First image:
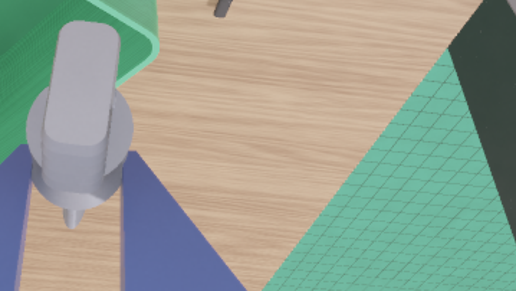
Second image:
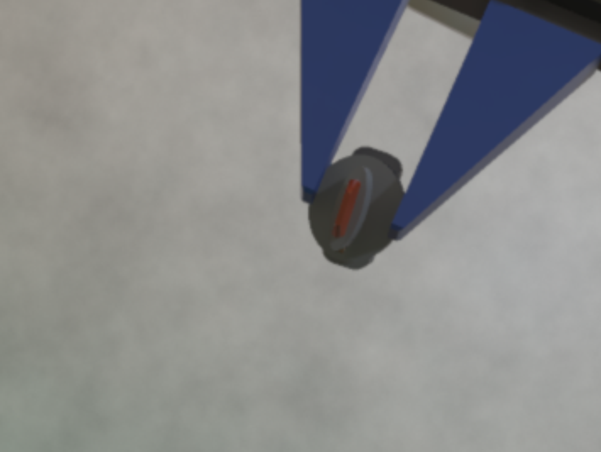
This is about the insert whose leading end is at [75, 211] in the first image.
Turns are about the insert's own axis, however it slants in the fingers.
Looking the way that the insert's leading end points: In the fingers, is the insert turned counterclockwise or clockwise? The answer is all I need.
Clockwise

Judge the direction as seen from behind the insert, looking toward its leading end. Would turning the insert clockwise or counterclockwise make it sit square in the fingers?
Counterclockwise

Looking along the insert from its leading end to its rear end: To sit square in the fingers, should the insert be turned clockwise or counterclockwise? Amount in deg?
Clockwise, 4°

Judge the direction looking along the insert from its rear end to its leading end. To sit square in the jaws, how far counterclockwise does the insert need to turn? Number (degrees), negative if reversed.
4
